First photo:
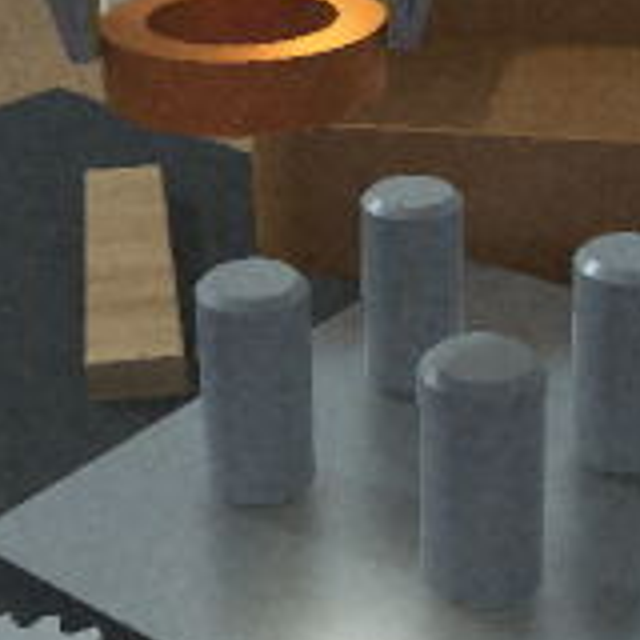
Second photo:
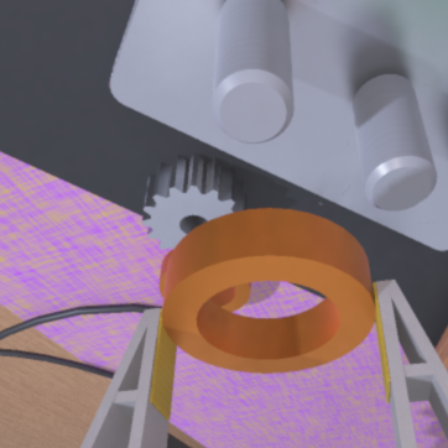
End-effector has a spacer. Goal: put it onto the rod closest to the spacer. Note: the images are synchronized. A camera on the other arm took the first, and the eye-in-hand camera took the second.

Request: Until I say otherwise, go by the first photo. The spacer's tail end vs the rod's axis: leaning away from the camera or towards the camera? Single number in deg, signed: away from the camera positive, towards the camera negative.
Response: 0
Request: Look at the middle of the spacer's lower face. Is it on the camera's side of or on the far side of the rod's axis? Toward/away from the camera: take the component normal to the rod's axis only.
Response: Camera's side
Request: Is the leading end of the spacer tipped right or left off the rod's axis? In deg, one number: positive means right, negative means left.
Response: 0
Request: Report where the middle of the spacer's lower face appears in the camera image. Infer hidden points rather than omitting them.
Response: (245, 87)
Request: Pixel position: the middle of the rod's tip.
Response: (251, 278)
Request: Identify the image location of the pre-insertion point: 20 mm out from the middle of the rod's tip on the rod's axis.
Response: (246, 174)
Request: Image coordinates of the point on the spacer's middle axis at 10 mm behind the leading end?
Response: (242, 28)
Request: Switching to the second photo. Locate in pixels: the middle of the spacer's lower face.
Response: (267, 280)
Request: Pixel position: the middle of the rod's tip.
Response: (253, 114)
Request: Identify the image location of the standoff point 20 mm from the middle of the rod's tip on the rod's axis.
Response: (252, 169)
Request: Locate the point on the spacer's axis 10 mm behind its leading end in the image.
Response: (268, 317)
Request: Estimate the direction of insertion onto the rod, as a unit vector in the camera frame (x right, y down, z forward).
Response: [0.00, -0.85, 0.52]
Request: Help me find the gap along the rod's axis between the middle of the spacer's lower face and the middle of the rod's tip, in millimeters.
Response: 41.0 mm
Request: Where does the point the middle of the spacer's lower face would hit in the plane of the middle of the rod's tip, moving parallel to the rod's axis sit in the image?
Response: (266, 160)
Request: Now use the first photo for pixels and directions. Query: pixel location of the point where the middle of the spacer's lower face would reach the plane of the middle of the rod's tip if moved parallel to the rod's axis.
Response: (255, 315)
